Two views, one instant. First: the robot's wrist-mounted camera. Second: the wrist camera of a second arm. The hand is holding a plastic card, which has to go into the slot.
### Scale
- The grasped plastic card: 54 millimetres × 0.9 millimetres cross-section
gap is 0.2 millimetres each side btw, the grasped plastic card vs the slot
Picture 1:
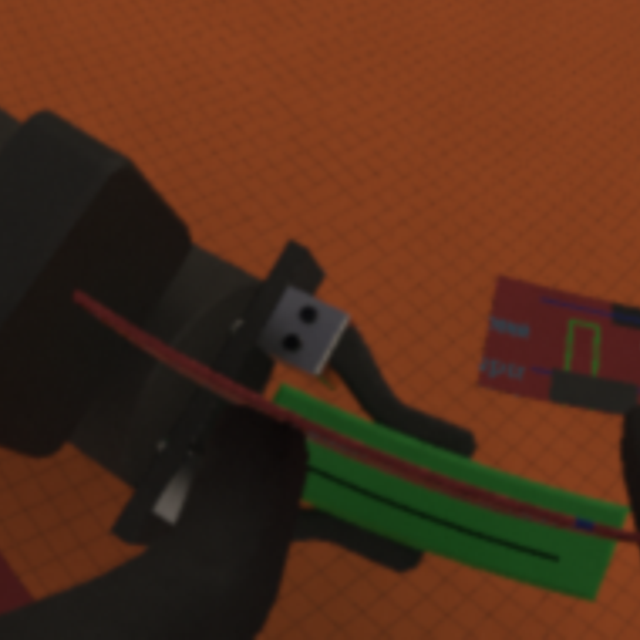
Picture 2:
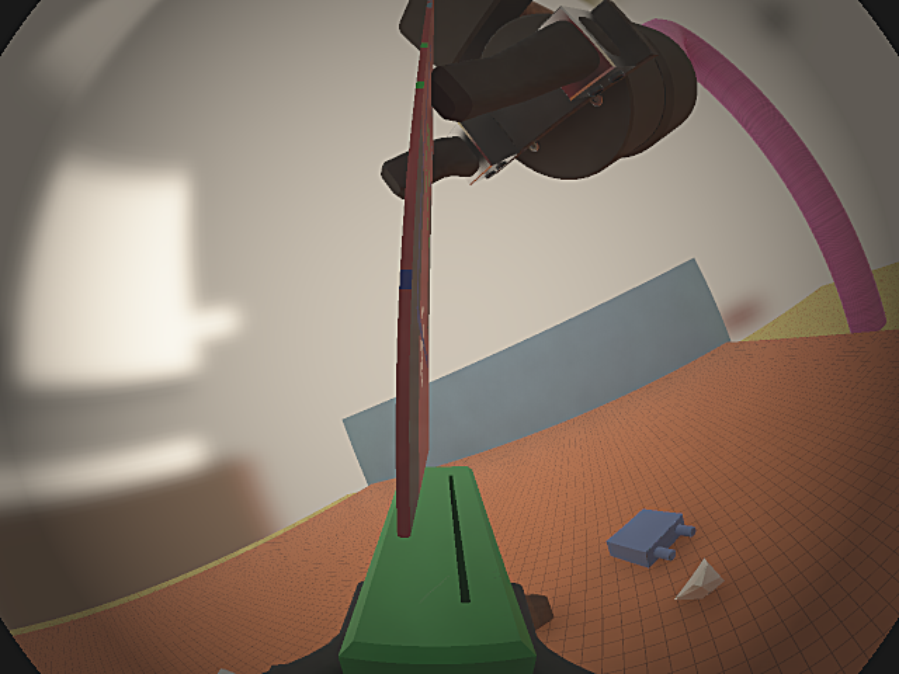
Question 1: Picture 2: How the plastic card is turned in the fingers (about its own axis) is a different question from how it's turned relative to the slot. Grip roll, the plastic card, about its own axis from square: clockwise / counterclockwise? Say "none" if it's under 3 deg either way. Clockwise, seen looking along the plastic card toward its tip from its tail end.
clockwise
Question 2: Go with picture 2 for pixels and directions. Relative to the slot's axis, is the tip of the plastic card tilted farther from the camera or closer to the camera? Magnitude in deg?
closer, 8 deg
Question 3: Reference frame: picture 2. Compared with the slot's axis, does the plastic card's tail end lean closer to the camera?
no
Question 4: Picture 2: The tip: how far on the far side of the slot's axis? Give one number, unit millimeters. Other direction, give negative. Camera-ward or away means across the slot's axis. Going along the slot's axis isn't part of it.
-15
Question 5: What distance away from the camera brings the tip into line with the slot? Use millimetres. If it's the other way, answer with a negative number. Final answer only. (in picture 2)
15
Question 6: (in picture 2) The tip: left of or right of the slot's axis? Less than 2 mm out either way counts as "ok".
left
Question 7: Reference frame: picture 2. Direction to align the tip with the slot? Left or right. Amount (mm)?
right, 6 mm
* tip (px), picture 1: (352, 456)
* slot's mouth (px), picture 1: (422, 515)
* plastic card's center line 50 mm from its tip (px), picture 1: (357, 454)
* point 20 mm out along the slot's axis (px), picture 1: (417, 515)
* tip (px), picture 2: (421, 471)
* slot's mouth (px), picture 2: (455, 517)
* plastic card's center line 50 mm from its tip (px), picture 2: (426, 182)
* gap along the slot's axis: 15 mm
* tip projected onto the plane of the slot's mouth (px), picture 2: (423, 556)
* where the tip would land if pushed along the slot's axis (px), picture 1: (361, 461)
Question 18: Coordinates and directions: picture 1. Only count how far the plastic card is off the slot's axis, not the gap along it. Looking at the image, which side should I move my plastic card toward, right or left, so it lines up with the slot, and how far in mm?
Right, 12 mm
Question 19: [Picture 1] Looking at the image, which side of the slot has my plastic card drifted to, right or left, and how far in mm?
Left, 12 mm
